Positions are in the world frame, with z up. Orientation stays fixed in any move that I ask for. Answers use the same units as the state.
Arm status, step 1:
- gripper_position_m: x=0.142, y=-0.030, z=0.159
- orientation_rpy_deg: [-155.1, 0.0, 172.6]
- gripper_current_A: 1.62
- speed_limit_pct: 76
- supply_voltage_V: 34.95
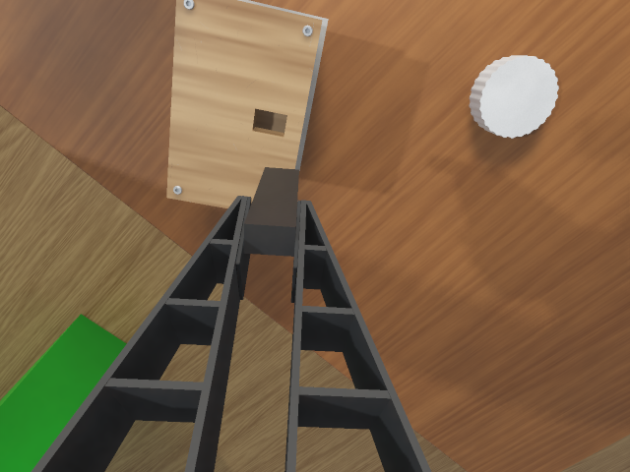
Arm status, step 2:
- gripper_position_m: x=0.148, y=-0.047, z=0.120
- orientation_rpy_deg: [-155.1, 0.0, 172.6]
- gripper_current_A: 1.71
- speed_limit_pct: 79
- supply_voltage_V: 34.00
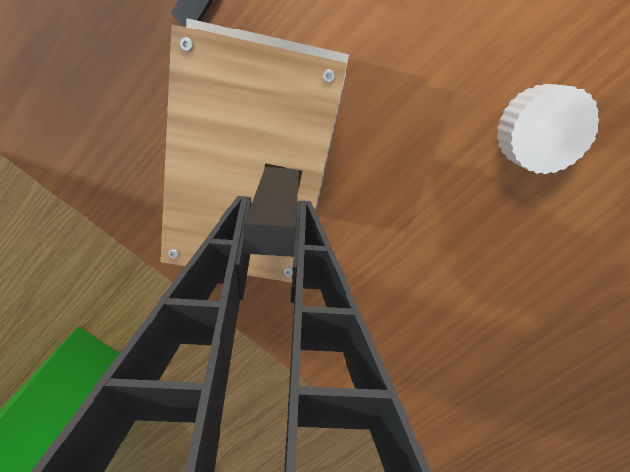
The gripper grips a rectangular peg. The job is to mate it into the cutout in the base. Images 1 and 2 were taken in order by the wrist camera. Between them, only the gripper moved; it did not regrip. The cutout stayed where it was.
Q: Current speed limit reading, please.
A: 79%
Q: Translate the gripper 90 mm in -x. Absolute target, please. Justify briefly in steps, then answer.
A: Now at x=0.148, y=-0.047, z=0.120
Move by x=-0.090, y=0.000, z=0.000
x: 0.148 - 0.090 = 0.058
y: -0.047 + 0.000 = -0.047
z: 0.120 + 0.000 = 0.120
So: x=0.058, y=-0.047, z=0.120
